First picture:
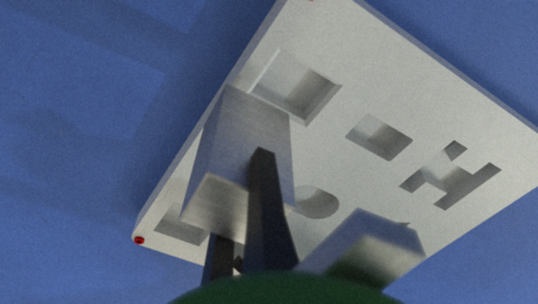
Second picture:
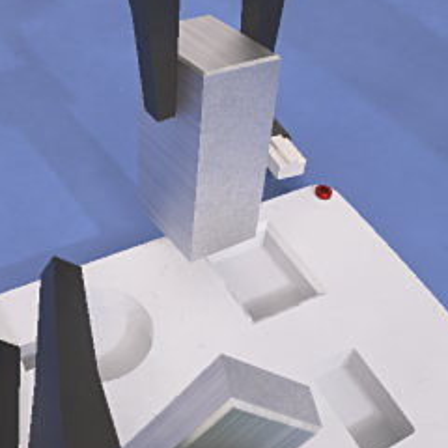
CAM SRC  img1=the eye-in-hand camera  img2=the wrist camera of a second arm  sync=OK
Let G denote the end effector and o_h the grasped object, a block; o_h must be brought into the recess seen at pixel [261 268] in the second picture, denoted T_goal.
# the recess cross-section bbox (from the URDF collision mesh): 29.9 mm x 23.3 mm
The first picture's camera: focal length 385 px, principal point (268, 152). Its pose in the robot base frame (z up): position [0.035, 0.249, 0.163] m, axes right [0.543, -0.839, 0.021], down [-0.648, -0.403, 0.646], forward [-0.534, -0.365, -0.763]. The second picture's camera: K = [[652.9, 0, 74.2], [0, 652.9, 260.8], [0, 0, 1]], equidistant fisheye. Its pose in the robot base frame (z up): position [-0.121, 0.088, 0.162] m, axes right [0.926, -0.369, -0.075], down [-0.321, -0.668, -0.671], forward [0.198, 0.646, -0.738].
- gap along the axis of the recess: 13.3 mm
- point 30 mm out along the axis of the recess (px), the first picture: (299, 131)
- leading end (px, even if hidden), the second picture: (195, 222)
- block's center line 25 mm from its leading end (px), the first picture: (242, 153)

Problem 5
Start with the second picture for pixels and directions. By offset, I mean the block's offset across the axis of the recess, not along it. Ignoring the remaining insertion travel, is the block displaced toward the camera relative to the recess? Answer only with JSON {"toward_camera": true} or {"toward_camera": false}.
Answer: {"toward_camera": false}
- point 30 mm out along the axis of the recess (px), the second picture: (275, 194)
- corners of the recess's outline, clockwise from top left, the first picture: (280, 52), (336, 86), (305, 123), (251, 94)
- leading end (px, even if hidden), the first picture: (246, 118)
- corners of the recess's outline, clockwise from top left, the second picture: (204, 248), (266, 225), (319, 289), (255, 317)
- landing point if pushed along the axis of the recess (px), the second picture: (192, 253)

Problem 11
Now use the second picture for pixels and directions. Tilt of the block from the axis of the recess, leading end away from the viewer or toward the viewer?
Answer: toward

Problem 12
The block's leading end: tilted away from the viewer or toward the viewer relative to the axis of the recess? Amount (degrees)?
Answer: 4° toward
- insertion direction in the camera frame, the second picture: [0.08, 0.67, 0.74]
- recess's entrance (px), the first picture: (293, 90)
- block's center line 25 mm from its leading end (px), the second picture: (200, 150)
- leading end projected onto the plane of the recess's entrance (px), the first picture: (246, 101)
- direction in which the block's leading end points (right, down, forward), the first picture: [0.01, -0.59, 0.81]

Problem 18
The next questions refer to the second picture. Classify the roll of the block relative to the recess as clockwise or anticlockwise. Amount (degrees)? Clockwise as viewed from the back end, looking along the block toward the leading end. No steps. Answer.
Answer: 4° anticlockwise

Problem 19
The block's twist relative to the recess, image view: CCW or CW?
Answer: CCW

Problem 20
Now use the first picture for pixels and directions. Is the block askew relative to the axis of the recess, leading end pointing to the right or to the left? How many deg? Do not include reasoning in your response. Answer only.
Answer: 1° right
